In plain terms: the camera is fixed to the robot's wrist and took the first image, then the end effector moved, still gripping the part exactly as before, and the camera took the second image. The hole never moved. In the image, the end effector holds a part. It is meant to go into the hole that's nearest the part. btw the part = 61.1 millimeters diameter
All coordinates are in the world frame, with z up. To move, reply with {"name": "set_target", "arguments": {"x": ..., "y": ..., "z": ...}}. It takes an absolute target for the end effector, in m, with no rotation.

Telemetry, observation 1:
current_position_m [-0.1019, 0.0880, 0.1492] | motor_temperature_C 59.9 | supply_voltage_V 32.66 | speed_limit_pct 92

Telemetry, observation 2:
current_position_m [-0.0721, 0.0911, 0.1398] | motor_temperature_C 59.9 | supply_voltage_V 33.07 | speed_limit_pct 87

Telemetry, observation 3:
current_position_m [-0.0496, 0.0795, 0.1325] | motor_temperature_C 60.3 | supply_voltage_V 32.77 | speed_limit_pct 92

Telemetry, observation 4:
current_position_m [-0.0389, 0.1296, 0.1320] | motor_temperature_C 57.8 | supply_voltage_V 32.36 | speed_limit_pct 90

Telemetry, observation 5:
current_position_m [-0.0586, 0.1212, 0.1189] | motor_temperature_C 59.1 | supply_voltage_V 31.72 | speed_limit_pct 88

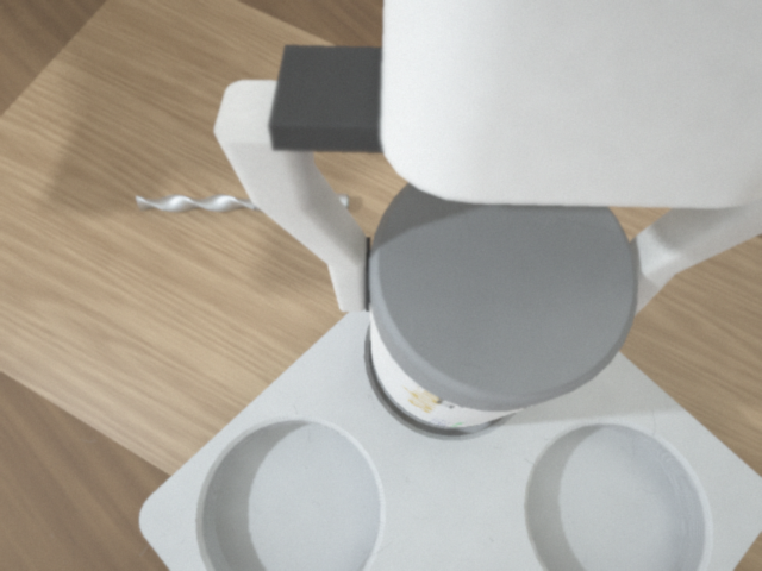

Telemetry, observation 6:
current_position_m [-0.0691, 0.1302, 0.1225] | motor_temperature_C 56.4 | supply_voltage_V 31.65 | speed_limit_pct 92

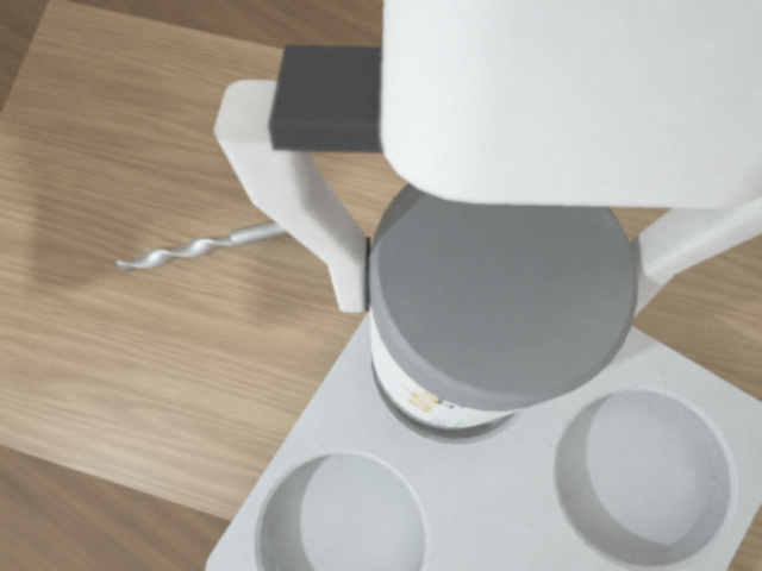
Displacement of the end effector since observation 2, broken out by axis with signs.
[0.0030, 0.0391, -0.0173]
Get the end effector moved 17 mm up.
{"name": "set_target", "arguments": {"x": -0.0691, "y": 0.1302, "z": 0.1395}}
